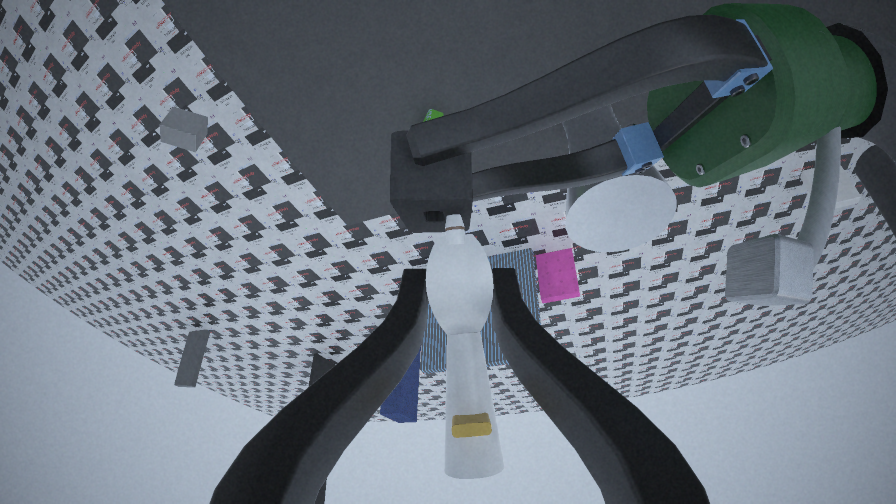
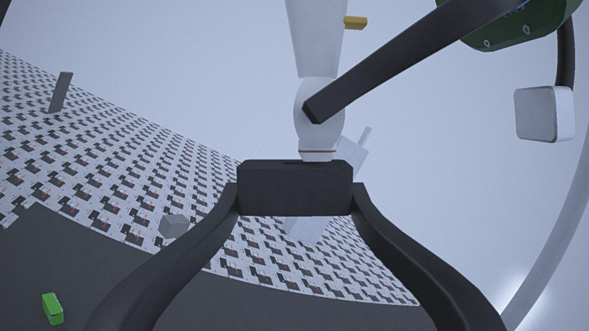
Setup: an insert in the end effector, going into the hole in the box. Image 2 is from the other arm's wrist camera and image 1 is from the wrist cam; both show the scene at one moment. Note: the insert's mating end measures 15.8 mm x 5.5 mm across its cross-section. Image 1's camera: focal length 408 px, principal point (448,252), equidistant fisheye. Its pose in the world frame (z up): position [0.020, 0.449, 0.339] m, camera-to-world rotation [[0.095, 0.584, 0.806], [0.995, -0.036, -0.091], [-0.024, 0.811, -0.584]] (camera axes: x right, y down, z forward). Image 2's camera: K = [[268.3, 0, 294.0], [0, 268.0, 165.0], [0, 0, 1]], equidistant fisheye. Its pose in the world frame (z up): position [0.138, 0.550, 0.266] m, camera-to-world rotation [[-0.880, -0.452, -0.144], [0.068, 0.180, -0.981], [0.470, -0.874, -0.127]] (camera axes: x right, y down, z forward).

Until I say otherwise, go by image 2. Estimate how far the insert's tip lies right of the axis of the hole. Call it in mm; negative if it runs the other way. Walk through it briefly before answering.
Tip at (317,160), hole at (300,163)
Gap along the axis ≈ 2.2 mm
Pushed straight in, it lands at (316,165)
Its miss has a component of 16.4 px right
Scale that way ≈ 2.32 px/mm
Offset = 16.4 / 2.32 = 7.1 mm
Answer: 7.1
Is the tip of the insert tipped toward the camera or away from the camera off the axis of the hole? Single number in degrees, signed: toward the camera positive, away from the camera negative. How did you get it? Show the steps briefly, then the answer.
If it were straight, the insert would be seen about 81° from end-on
It's seen about 77° from end-on
Its tail end leans 81 - 77 = 4° toward the camera, so its tip points away from the camera
Answer: -4
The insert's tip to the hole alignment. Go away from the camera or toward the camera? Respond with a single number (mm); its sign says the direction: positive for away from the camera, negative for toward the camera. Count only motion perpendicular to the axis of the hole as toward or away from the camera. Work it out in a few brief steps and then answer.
Image 2: tip at (317,160), hole at (300,163)
Image 1: tip at (453,218), hole at (434,217)
Let g be the gap along the axis, d the offset away from image 2's camera, and s the offset to the right in image 2
s ≈ 7.1 mm
In image 2 it looks 1.2 mm out along the axis: 0.99 g + 0.17 d - 0.01 s = 1.2
In image 1 it looks 5.9 mm across the axis (right is positive): -1.0 d = 5.9
Solving: g = 2.3 mm, d = -5.9 mm
Answer: 5.9
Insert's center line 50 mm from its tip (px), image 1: (467,384)
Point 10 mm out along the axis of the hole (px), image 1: (434,248)
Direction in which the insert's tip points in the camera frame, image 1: [-0.08, -0.99, 0.13]
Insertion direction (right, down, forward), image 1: [-0.02, -0.99, 0.14]
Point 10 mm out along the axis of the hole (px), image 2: (300,140)
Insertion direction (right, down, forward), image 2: [0.00, 0.98, 0.18]
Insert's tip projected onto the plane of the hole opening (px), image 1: (453,211)
